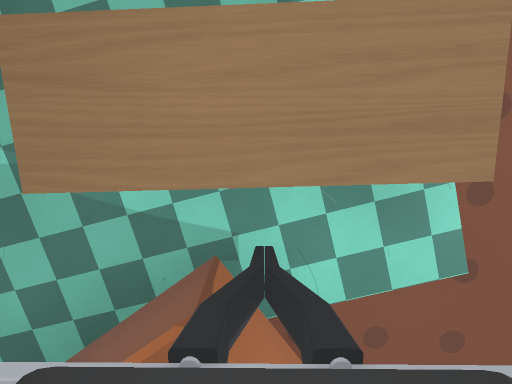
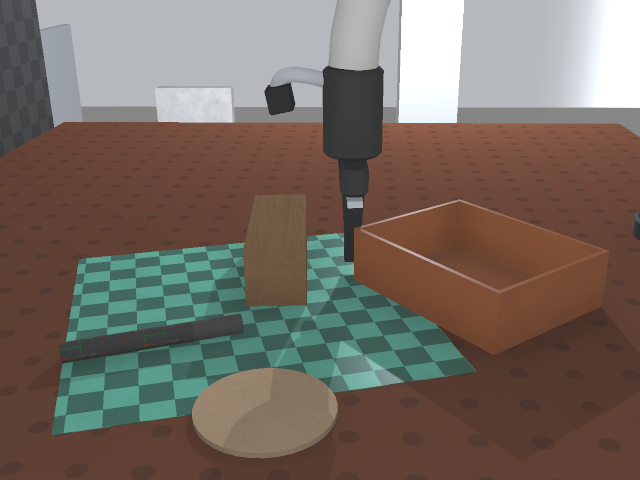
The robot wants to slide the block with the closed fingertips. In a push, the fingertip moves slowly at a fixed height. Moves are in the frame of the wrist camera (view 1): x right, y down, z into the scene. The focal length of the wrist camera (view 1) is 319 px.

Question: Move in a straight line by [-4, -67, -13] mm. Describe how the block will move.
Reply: It slides along with almost no turn.

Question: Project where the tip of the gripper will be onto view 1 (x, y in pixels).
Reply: [256, 115]

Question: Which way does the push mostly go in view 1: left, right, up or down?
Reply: up

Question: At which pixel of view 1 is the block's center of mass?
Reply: [253, 106]
